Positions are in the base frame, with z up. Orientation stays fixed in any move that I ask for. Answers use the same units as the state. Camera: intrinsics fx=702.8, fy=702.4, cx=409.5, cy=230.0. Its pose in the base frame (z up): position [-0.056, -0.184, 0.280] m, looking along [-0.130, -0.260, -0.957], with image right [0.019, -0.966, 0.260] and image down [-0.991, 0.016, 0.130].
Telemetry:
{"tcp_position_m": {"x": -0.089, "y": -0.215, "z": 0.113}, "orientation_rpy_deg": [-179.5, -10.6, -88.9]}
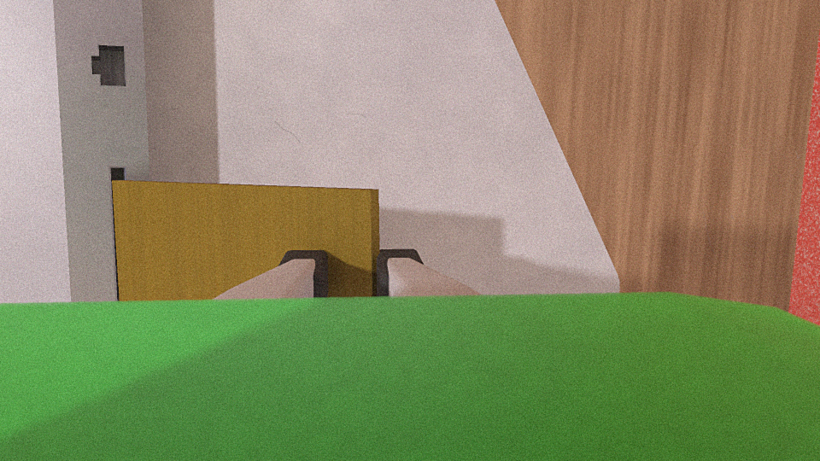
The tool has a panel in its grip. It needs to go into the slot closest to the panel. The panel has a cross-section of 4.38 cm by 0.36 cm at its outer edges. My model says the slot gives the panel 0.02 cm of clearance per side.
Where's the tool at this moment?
{"x": -0.089, "y": -0.215, "z": 0.113}

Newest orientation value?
[-179.5, -10.6, -88.9]

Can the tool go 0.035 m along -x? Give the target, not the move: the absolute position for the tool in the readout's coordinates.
{"x": -0.124, "y": -0.215, "z": 0.113}

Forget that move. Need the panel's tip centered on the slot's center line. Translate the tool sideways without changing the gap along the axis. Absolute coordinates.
{"x": -0.086, "y": -0.215, "z": 0.113}
